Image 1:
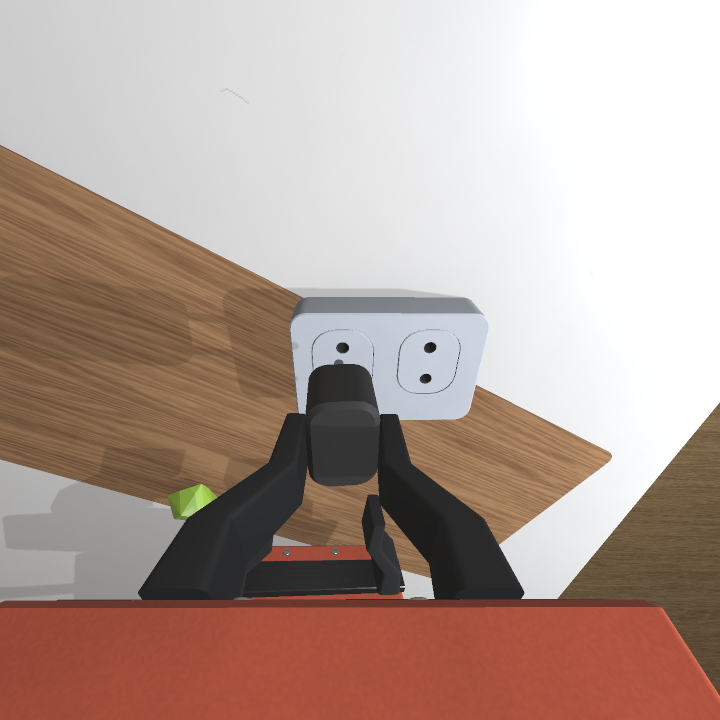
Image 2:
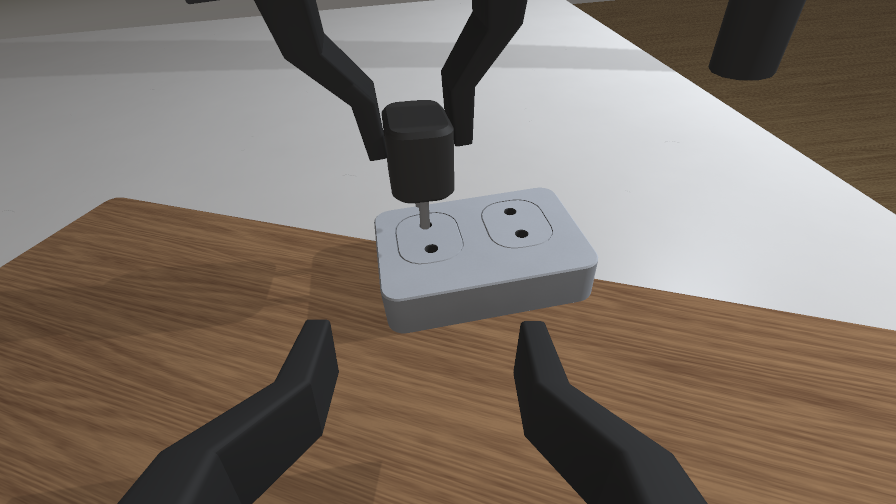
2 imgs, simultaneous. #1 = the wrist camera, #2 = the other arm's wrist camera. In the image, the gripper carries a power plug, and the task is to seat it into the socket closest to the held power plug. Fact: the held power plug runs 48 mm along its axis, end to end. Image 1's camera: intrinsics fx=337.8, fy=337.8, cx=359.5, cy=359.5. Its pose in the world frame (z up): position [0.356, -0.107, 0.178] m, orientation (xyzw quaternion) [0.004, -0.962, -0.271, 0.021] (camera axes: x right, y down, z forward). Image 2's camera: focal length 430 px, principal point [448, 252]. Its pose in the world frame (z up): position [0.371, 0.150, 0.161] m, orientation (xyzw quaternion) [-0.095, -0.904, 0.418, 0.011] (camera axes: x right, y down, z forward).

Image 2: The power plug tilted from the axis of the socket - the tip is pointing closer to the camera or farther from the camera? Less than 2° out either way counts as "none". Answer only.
Closer
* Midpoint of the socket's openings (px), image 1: [342, 364]
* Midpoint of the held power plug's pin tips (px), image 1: [339, 380]
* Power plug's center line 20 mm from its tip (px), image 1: [340, 404]
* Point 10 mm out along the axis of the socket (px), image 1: [342, 375]
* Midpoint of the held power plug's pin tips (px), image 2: [422, 216]
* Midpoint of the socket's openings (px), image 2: [428, 236]
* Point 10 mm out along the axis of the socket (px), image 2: [426, 219]
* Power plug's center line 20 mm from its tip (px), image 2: [419, 177]
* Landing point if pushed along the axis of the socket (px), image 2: [425, 238]
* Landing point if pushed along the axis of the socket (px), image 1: [339, 365]
